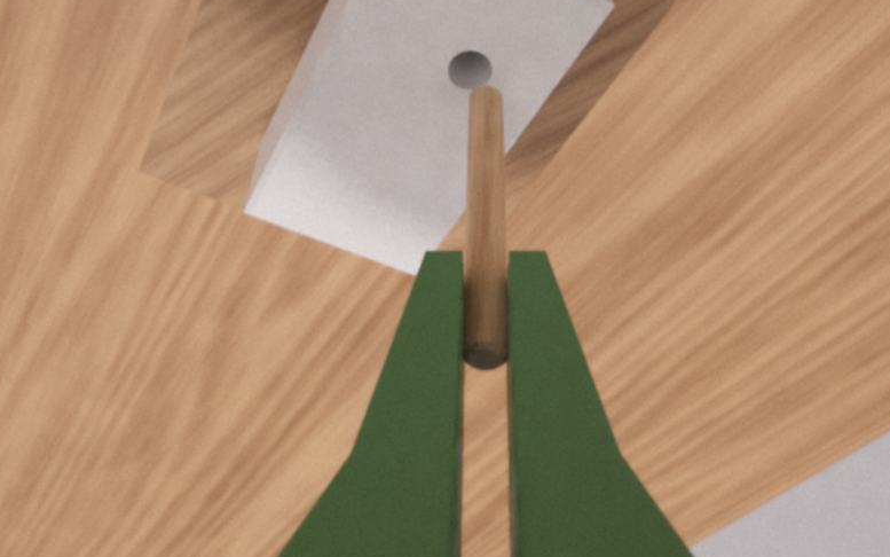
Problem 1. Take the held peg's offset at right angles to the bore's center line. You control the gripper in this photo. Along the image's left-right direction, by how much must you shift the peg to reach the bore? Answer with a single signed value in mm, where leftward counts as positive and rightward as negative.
+2 mm

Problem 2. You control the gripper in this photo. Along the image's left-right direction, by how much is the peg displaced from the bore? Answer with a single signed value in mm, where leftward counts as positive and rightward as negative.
-2 mm

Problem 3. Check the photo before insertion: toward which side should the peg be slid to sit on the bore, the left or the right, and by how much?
The left, 2 mm

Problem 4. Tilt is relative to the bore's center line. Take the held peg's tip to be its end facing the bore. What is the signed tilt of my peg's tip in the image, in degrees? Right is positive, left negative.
3°

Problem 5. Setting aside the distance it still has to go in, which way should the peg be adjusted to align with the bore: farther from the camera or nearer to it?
Nearer

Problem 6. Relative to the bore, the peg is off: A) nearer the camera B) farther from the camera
B

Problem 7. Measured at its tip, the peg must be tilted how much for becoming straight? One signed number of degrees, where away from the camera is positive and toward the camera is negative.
+2°

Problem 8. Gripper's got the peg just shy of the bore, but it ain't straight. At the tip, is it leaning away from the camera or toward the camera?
Toward
